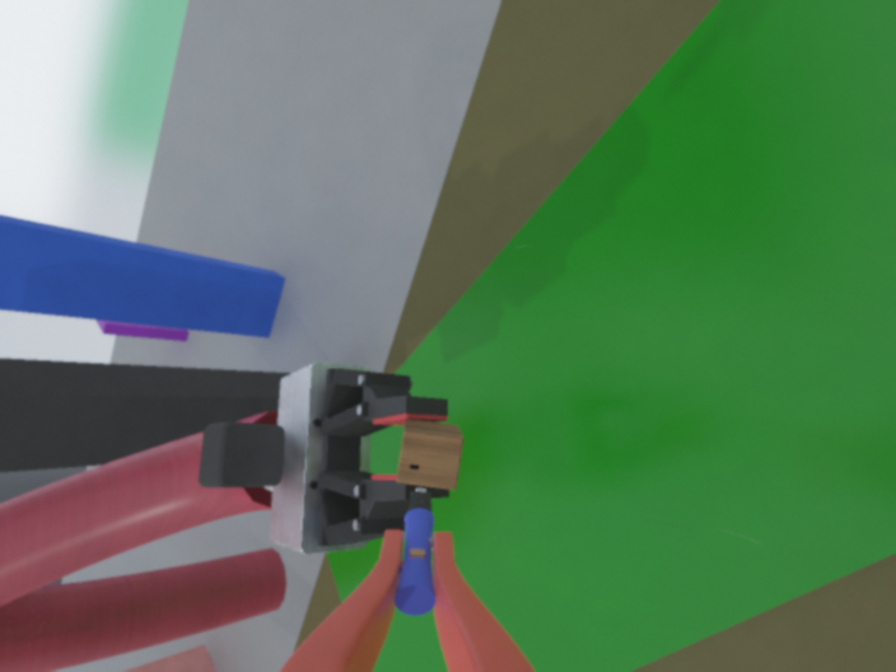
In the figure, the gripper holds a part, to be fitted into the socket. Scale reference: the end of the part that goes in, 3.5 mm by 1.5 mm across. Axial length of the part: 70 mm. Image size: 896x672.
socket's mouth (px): [414, 467]
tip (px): [421, 490]
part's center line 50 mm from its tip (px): [417, 556]
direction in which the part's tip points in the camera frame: [-0.04, -0.02, 1.00]
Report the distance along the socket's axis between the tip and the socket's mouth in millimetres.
Hard to tell from nearly end-on: probably 18 to 39 mm. A side view would help.
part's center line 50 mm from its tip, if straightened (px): [423, 548]
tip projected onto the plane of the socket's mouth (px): [420, 473]
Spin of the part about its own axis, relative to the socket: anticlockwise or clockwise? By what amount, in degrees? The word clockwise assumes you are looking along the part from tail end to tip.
Unclear from this view: somewhere between 0 deg and 36 deg anticlockwise. A closer look or another angle would help.
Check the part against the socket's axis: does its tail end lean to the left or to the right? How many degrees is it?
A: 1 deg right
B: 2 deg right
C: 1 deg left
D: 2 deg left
D
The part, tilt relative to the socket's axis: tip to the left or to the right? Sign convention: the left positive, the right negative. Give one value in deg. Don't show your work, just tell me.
-2
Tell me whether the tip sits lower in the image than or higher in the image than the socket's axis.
lower
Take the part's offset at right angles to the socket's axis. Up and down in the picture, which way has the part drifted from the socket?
Down
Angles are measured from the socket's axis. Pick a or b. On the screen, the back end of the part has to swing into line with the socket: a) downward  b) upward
b
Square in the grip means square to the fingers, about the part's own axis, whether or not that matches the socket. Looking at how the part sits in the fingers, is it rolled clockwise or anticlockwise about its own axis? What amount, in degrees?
Unclear from this view: probably between 26 deg clockwise and 10 deg anticlockwise. A closer look or another angle would help.
